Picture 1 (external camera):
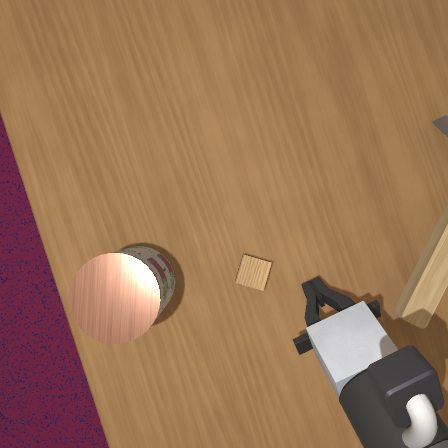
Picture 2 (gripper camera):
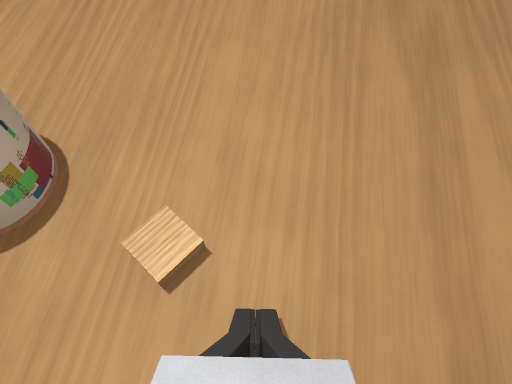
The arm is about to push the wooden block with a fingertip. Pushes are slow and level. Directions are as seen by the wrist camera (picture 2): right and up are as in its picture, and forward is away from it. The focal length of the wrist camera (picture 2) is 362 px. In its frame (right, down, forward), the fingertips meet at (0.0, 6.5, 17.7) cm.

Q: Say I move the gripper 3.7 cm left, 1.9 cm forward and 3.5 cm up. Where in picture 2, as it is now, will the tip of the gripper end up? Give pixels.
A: (186, 247)

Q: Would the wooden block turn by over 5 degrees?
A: Yes
